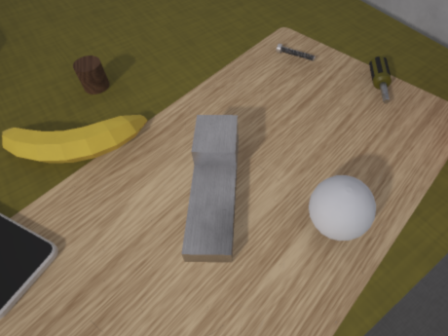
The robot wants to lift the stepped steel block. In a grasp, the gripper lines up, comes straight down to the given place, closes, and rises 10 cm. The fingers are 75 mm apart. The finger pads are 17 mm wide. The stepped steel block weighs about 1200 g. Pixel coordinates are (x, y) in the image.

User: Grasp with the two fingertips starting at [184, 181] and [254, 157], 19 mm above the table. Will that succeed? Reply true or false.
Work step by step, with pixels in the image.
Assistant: Way in: clear.
The fingers overlap it by 19 mm from their tips.
They meet a corner or a slope.
That's too steep for friction to hold.
Answer: false
